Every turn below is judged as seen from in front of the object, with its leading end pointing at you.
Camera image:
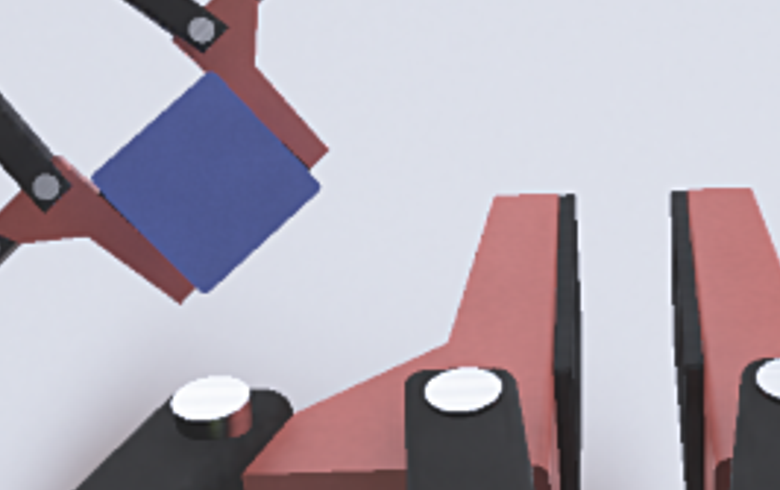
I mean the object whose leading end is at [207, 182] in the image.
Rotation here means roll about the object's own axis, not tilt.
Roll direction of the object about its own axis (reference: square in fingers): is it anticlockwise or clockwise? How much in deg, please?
Clockwise, 4°

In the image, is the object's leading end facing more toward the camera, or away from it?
Toward
